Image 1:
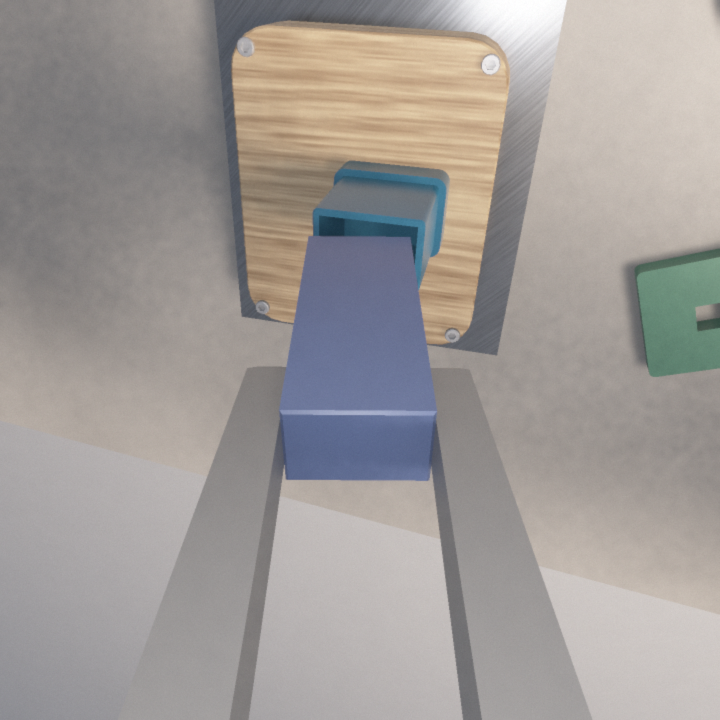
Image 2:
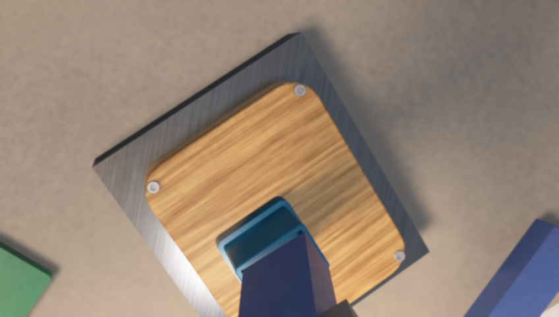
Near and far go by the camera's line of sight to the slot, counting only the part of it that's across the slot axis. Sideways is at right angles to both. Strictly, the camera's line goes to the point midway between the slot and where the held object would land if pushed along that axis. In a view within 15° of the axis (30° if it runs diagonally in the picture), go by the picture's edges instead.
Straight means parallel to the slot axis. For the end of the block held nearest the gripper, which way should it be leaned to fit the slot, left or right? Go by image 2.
right

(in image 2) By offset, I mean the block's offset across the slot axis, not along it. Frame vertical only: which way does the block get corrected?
Toward the bottom

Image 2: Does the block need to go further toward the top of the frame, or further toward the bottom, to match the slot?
Further toward the bottom

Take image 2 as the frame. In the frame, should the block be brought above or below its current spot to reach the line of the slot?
Below

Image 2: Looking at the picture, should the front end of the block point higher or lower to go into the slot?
lower
